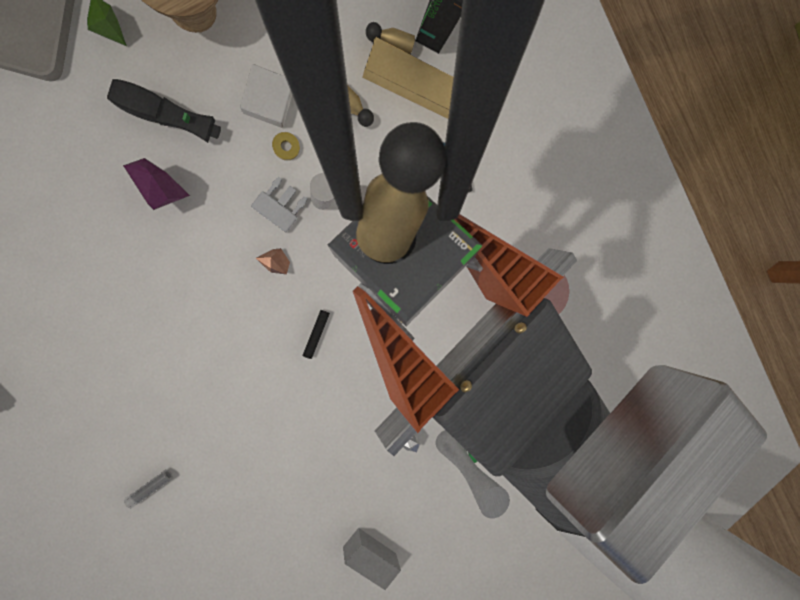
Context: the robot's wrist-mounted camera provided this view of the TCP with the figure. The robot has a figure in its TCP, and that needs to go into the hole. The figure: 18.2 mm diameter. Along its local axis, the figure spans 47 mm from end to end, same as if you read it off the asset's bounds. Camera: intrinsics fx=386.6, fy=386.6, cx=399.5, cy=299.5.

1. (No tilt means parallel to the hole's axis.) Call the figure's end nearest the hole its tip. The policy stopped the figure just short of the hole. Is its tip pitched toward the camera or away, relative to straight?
Its tip is pitched toward the camera.
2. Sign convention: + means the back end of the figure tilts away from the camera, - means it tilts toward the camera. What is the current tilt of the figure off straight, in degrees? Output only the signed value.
+9
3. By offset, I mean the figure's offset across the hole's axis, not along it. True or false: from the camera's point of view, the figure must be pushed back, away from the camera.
True
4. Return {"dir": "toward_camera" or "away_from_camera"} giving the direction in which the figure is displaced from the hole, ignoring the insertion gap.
{"dir": "toward_camera"}
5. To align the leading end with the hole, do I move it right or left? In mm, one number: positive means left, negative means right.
-2
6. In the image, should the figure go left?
No
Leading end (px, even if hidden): (383, 238)
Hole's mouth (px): (388, 236)
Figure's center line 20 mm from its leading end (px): (396, 203)
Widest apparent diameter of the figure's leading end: 52 px
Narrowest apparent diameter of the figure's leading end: 44 px
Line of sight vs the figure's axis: 32°
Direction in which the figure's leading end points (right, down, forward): [-0.22, 0.35, 0.91]
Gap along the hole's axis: 3 mm
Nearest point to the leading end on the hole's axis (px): (387, 233)
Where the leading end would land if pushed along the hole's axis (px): (383, 241)
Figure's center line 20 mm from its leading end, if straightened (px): (380, 214)
